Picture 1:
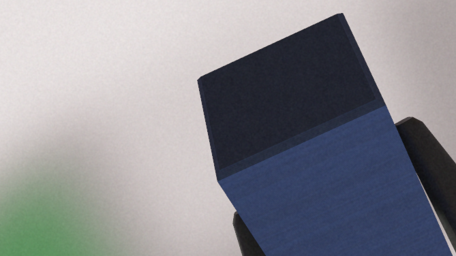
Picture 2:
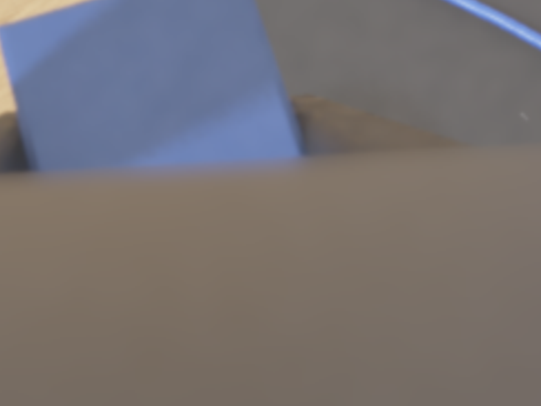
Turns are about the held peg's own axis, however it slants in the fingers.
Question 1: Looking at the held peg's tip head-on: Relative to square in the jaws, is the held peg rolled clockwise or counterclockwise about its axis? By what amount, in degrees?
Clockwise, 13°

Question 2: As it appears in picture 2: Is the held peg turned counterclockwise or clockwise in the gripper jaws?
Counterclockwise
